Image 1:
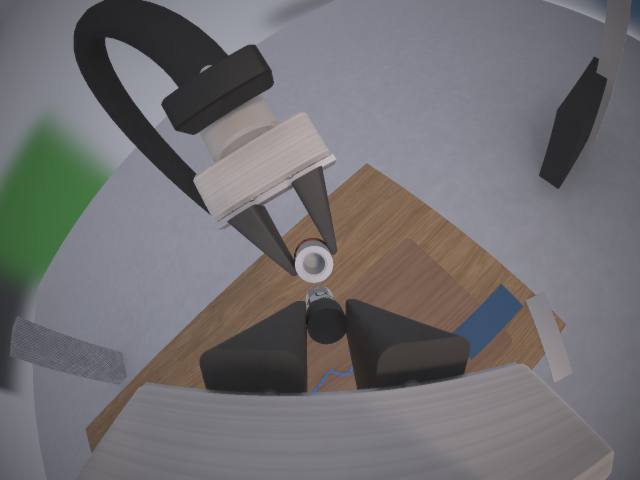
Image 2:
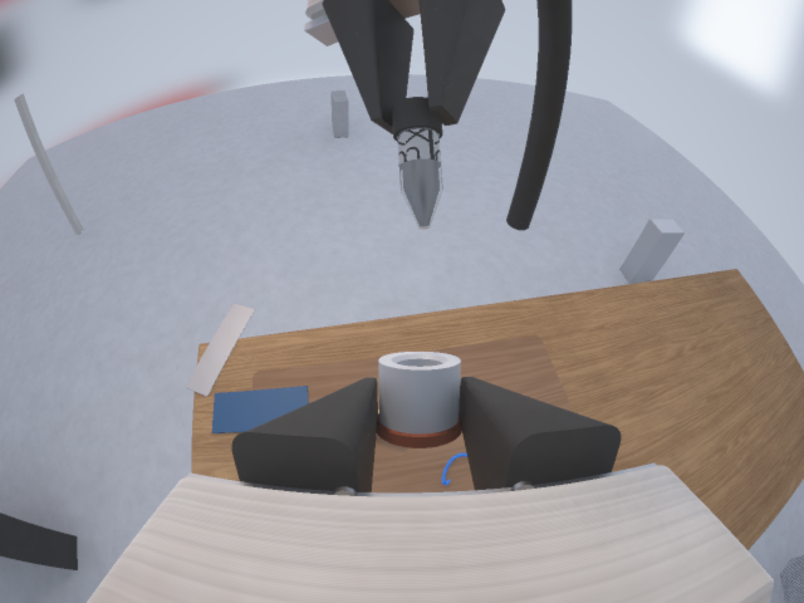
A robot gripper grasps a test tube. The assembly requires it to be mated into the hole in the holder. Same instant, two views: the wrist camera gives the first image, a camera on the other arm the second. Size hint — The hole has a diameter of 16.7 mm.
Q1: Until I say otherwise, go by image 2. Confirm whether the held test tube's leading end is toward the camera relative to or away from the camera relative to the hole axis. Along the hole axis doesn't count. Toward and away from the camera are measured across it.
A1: away
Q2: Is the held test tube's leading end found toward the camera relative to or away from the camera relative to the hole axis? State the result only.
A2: away
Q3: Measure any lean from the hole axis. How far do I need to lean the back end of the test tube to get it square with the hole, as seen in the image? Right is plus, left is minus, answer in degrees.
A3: 3°
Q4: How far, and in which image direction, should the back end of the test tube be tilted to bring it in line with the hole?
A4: 3° to the right
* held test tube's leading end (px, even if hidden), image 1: [316, 290]
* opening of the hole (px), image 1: [314, 264]
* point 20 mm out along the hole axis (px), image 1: [315, 272]
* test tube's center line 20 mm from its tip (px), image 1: [320, 303]
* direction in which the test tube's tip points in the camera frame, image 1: [-0.11, -0.21, 0.97]
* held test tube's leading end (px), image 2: [424, 228]
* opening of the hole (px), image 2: [419, 359]
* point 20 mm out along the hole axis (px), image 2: [419, 302]
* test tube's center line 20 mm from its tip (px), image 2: [420, 174]
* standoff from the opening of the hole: 46.1 mm
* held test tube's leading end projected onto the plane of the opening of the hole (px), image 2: [424, 357]
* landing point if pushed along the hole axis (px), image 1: [314, 268]
